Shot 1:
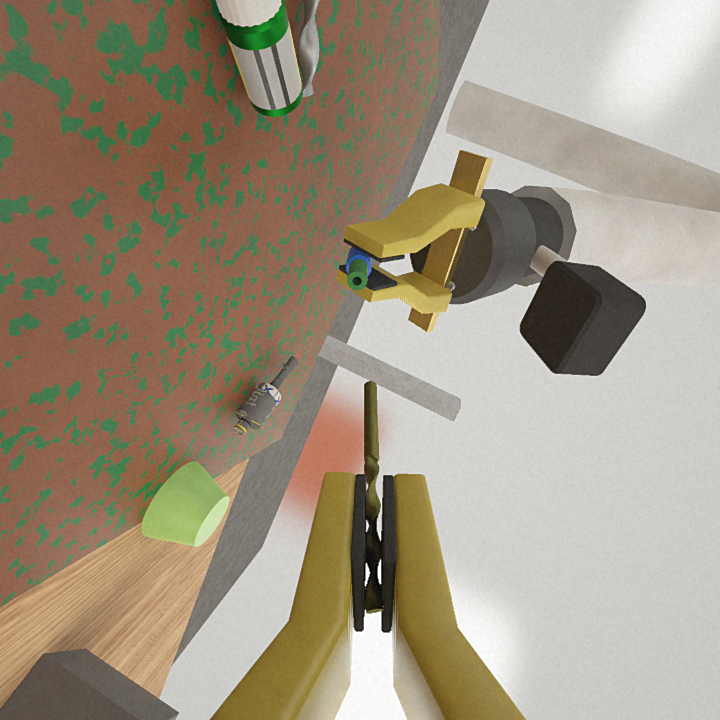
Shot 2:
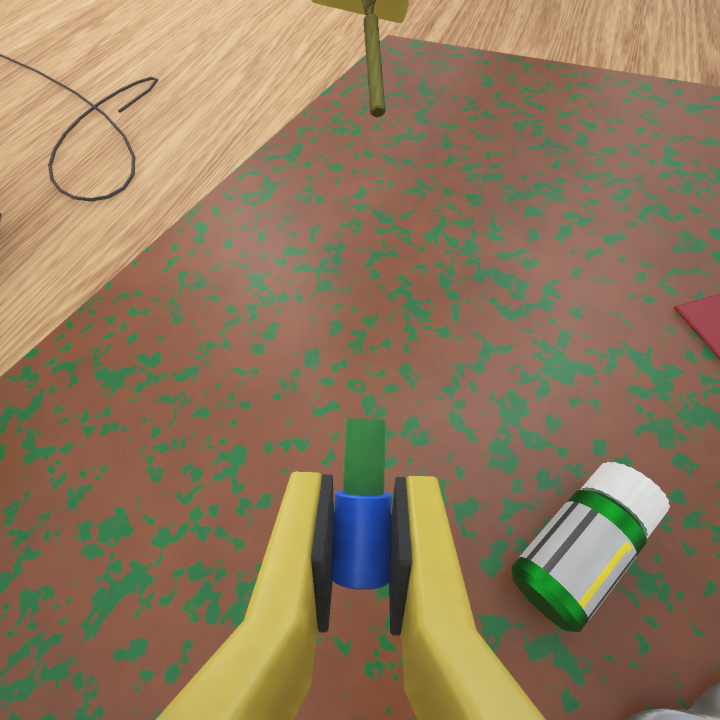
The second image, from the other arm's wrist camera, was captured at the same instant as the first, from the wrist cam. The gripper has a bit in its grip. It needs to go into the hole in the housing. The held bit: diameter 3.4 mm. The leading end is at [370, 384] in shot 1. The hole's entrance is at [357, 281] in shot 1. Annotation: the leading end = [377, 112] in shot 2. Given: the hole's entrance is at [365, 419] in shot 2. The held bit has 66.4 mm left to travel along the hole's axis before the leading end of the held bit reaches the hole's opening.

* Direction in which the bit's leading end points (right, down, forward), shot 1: [0.01, -0.64, 0.76]
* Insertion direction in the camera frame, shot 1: [0.04, -0.56, 0.83]
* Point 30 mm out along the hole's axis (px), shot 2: [369, 280]
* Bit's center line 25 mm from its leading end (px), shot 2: [370, 14]
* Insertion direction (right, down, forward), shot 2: [-0.03, 0.98, -0.20]
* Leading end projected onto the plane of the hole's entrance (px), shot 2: [369, 418]
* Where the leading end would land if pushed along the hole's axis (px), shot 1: [373, 282]
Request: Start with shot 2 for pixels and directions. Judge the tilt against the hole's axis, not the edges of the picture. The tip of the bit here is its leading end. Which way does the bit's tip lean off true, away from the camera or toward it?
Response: Away
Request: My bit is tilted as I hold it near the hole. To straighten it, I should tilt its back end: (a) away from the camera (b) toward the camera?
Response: a
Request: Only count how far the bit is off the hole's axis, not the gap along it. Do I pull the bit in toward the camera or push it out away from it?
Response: Push it out away from the camera, 7 mm.
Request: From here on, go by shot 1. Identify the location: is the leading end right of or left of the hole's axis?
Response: Right
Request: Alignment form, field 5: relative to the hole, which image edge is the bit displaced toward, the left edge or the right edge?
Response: Right edge
